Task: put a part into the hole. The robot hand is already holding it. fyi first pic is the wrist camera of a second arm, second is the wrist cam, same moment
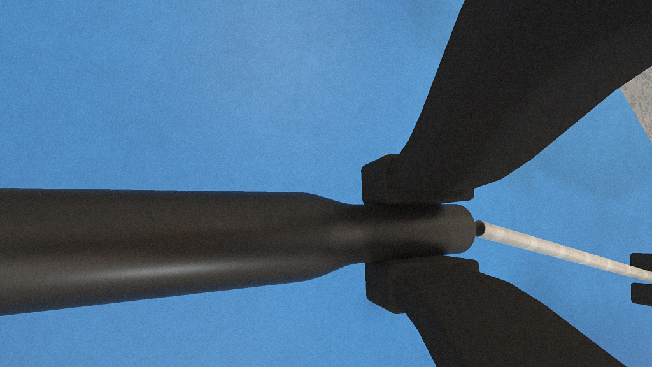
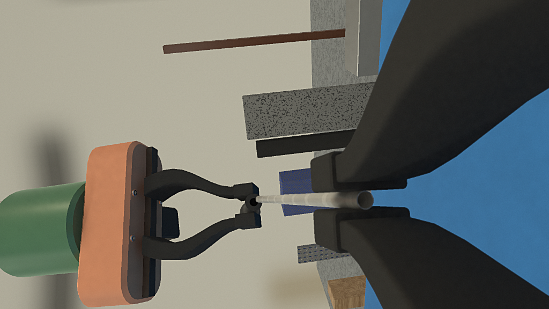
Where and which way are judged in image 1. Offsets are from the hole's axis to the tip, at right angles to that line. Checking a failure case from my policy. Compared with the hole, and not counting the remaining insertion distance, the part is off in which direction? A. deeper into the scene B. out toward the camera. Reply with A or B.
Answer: A
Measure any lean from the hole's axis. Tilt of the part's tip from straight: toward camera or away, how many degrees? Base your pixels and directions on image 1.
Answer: Toward, 5°
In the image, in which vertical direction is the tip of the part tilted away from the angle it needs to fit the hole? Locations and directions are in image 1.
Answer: Up
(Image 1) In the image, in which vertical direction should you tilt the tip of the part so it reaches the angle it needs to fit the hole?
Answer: Down
